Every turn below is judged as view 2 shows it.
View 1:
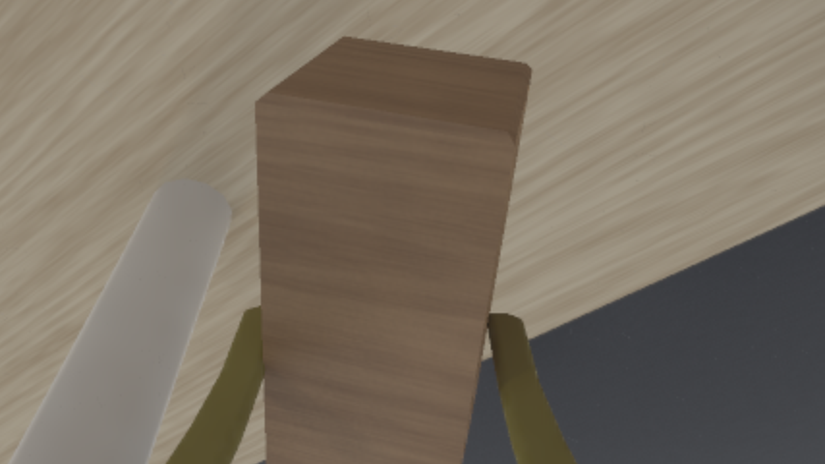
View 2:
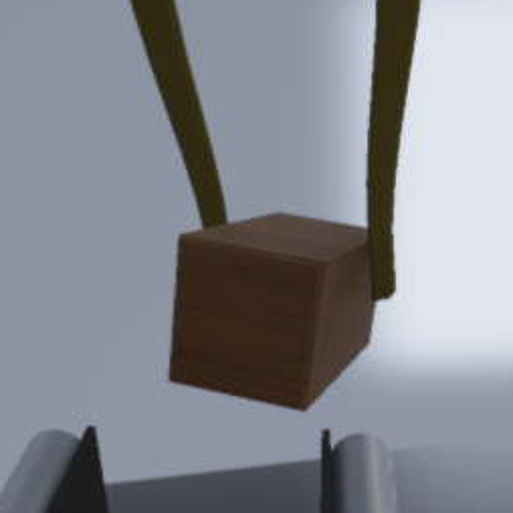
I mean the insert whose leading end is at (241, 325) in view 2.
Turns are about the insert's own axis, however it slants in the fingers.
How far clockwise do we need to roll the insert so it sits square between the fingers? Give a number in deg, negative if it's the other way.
-13

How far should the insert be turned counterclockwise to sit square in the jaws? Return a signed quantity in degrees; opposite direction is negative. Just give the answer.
+13

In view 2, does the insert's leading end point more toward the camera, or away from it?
Toward
